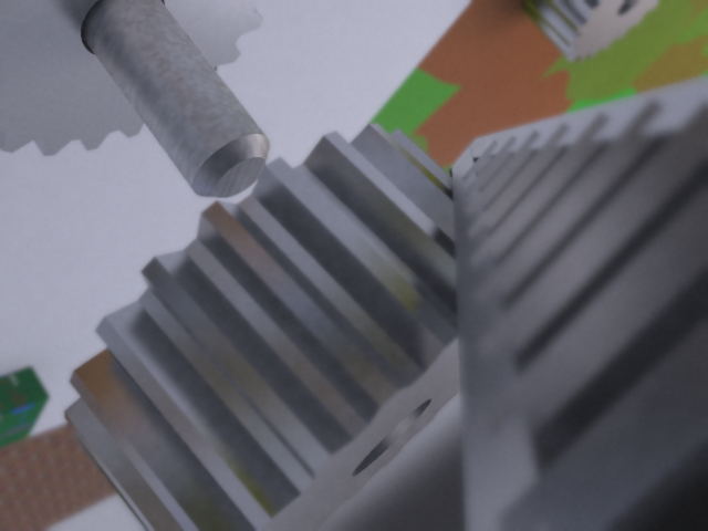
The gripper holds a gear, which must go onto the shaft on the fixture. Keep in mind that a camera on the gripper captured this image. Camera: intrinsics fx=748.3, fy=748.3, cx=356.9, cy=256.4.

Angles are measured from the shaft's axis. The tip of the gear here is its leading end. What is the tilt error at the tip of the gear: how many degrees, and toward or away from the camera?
3° away from the camera
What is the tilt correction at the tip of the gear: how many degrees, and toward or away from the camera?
3° toward the camera
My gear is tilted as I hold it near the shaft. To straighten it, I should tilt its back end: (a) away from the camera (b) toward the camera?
a
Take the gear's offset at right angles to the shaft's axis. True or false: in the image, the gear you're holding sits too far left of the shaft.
True
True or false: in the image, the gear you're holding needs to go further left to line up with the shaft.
False
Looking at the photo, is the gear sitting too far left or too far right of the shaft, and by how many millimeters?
Too far left, 6.7 mm
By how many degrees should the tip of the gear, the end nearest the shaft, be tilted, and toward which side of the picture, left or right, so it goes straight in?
7° to the right
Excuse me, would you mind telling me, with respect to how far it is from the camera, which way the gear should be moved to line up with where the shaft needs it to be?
Nearer the camera
